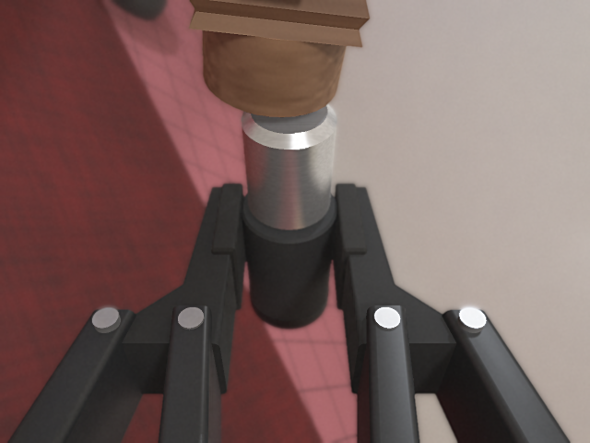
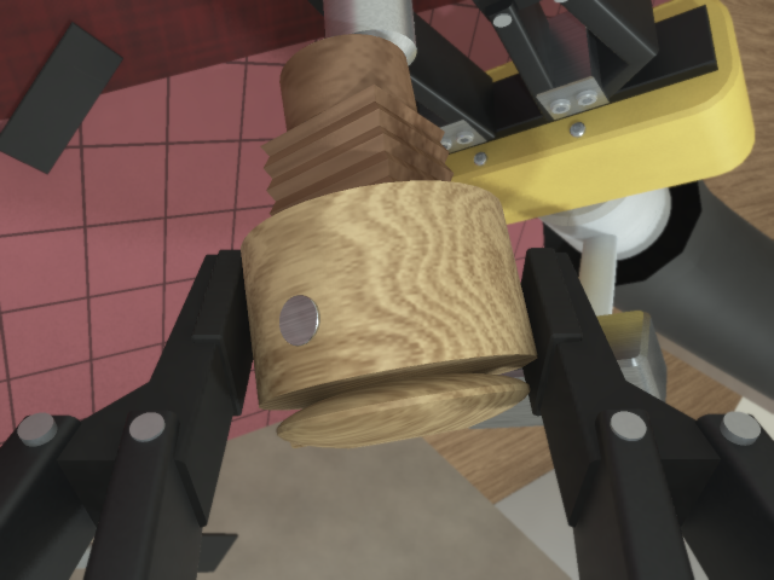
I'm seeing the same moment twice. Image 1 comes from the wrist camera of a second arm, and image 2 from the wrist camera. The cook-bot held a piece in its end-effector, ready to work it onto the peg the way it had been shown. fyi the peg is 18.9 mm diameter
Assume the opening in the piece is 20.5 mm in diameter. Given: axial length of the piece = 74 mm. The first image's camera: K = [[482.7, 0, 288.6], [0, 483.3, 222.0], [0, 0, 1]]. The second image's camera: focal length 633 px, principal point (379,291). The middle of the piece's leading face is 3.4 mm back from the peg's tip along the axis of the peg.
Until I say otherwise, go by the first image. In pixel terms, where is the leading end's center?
(271,78)
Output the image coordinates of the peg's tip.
(289,110)
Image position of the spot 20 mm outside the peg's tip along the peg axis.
(289,5)
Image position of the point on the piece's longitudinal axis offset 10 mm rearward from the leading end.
(275,28)
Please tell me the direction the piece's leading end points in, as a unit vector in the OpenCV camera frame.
[-0.11, 0.67, 0.73]
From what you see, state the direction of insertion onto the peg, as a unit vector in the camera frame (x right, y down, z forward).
[0.00, 0.67, 0.74]
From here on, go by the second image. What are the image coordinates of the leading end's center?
(343,75)
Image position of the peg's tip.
(372,64)
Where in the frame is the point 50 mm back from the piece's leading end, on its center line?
(385,309)
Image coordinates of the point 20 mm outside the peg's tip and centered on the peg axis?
(379,154)
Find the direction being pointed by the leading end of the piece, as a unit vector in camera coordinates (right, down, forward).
[-0.17, -0.96, 0.24]
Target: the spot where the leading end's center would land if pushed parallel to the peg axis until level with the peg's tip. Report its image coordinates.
(342,59)
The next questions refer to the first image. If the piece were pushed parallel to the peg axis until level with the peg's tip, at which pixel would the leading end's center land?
(271,93)
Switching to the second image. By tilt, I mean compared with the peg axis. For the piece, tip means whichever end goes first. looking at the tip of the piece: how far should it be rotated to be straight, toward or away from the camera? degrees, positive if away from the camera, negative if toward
-4°
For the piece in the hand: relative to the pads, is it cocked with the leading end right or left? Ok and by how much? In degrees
Left, 10 degrees
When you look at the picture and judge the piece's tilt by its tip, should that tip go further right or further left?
The tip should go further right.
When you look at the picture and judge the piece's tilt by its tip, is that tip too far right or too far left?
The tip is too far left.
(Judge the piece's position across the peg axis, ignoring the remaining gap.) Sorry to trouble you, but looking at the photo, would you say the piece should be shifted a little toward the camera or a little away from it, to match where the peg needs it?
away
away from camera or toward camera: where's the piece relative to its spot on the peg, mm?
toward camera, 2.8 mm
